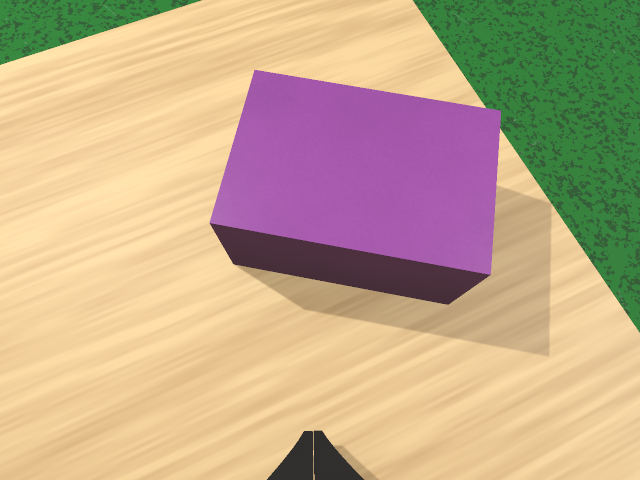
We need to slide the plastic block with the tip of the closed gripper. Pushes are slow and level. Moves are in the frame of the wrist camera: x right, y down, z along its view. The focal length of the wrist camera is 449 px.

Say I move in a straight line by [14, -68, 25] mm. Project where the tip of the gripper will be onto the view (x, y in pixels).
[350, 237]

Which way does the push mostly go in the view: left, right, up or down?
up

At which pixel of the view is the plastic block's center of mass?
[356, 193]

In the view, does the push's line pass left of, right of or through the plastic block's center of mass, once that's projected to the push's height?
Through it

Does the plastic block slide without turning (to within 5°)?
Yes
